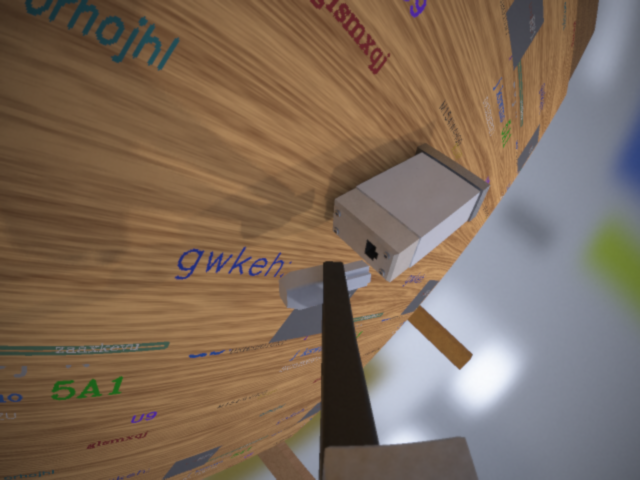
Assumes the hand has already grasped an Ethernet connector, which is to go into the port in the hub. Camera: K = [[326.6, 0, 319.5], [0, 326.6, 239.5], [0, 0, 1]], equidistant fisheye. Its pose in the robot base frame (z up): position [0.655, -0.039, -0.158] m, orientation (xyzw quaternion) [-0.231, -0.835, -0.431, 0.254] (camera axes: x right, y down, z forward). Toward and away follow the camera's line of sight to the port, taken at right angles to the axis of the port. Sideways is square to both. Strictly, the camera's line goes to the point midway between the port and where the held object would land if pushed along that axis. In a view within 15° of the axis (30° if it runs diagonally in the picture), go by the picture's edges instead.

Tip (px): (364, 272)
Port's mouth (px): (370, 250)
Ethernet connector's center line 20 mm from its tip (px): (329, 281)
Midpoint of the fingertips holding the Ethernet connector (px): (332, 278)
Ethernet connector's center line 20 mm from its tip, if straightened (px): (334, 293)
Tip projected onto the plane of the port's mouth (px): (381, 260)
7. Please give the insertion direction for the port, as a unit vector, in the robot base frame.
[-0.97, 0.24, 0.00]
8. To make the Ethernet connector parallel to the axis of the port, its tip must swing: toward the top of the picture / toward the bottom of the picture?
Up
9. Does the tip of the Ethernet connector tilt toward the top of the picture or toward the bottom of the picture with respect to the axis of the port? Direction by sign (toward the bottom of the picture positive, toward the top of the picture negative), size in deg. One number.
17.7
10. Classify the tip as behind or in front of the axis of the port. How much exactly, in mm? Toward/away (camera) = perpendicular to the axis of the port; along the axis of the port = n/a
In front, 3.6 mm
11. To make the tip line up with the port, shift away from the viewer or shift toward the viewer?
Away
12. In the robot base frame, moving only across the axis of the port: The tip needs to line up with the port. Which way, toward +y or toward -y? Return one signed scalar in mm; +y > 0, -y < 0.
-0.1
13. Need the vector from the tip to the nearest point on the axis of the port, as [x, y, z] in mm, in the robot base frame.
[0.0, -0.1, -8.8]
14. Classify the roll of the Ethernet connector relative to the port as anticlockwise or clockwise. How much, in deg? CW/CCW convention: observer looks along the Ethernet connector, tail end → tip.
Anticlockwise, 19.7°
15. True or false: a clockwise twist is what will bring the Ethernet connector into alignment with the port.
True
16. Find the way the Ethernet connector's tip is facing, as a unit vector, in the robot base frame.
[-0.88, 0.40, 0.25]
